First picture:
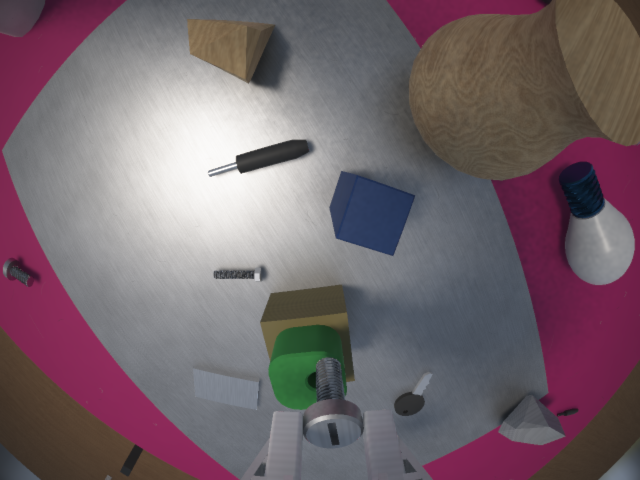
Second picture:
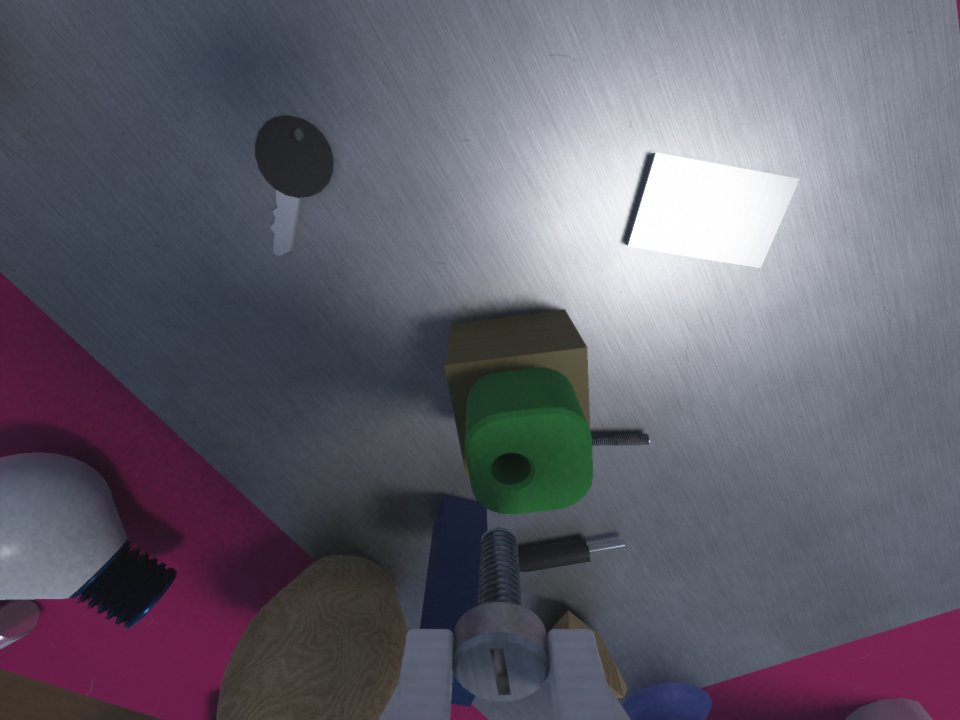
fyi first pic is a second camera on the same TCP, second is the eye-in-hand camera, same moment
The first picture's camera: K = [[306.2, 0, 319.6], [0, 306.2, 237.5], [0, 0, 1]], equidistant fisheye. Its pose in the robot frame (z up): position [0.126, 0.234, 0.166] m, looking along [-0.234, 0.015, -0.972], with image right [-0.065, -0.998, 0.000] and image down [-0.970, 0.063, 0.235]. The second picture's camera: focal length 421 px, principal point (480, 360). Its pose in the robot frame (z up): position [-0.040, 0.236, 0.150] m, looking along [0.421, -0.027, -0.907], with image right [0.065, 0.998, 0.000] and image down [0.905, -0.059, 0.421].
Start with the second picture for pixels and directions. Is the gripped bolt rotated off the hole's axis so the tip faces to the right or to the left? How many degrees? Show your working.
Tip at (498, 541)
30 mm back along its center line: (500, 654)
If it were straight, that would be at (505, 662)
The difference has a component of 3.8 px to the left
At about 5.0 px/mm, that's 3.8 / 5.0 = 0.8 mm
Its back end leans asin(0.8 / 30) = 2° that way, so its tip points to the right
=> 2° right
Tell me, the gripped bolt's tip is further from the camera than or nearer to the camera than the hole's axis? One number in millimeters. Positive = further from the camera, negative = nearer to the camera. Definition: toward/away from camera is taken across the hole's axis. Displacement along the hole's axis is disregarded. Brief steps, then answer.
The second picture: tip at (498, 541), hole at (511, 471)
The first picture: tip at (328, 366), hole at (319, 382)
Let g be the gap along the axis, d the offset away from the second picture's camera, and s the offset to the right in the second picture
s ≈ -4.6 mm
In the second picture it looks 17.4 mm out along the axis: 0.64 g + 0.77 d + 0.02 s = 17.4
In the first picture it looks -6.4 mm out along the axis: 0.65 g - 0.76 d + 0.06 s = -6.4
Solving: g = 8.7 mm, d = 15.5 mm
=> 15.5
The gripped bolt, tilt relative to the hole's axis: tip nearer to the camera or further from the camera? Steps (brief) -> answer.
Tip at (498, 541)
30 mm back along its center line: (500, 654)
If it were straight, that would be at (505, 662)
The difference has a component of 7.6 px nearer to the camera
At about 3.04 px/mm, that's 7.6 / 3.04 = 2.5 mm
Its back end leans asin(2.5 / 30) = 5° that way, so its tip points further from the camera
=> further
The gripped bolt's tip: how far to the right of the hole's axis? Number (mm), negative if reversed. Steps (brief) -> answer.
Tip at (498, 541), hole at (511, 471)
Gap along the axis ≈ 8.7 mm
Pushed straight in, it lands at (497, 516)
Its miss has a component of 16.6 px to the left
Scale that way ≈ 3.62 px/mm
Offset = 16.6 / 3.62 = 4.6 mm
=> -4.6
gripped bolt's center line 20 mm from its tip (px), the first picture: (331, 403)
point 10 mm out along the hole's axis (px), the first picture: (319, 397)
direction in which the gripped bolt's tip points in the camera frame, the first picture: [-0.03, -0.31, 0.95]
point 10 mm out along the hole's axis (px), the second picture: (513, 498)
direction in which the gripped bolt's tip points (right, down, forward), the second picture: [0.03, -0.35, 0.94]
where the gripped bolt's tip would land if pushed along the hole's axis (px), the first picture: (327, 353)
